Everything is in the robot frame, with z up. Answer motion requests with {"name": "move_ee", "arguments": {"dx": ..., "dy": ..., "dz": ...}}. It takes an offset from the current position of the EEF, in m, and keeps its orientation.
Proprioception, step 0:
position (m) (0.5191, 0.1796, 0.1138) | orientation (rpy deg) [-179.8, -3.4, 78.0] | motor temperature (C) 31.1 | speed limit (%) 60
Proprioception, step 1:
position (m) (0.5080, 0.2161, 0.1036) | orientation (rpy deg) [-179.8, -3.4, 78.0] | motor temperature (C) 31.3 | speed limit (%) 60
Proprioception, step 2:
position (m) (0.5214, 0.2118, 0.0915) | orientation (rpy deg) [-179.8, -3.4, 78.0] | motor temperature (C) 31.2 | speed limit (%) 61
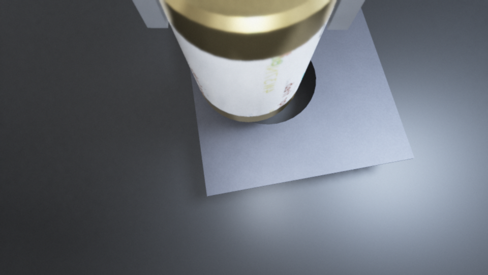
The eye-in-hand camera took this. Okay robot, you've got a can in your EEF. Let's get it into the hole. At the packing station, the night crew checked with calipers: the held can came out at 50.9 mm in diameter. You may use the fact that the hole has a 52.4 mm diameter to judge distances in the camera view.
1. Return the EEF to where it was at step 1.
{"name": "move_ee", "arguments": {"dx": -0.0134, "dy": 0.0043, "dz": 0.0121}}
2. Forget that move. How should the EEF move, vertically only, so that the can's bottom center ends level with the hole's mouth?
{"name": "move_ee", "arguments": {"dx": 0.0000, "dy": 0.0000, "dz": -0.0087}}
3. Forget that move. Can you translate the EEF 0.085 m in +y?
{"name": "move_ee", "arguments": {"dx": 0.0000, "dy": 0.0850, "dz": 0.0000}}
